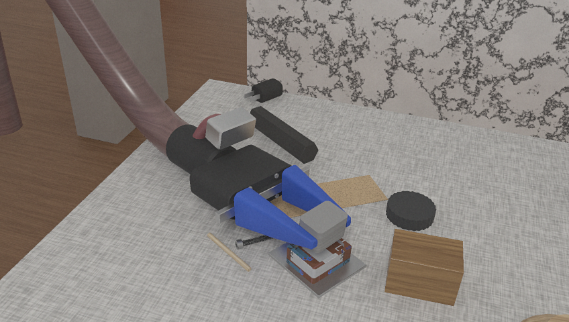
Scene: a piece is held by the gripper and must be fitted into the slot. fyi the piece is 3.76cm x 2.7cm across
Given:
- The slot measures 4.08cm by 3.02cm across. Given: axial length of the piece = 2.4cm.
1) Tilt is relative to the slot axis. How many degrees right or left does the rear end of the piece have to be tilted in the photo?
3° left.
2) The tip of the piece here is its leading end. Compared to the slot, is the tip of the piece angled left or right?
Left.
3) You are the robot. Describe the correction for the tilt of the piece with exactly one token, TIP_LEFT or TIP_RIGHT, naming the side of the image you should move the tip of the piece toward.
TIP_RIGHT
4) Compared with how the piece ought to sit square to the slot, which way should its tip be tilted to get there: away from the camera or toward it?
Toward it
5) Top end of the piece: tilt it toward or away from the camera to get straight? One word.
away
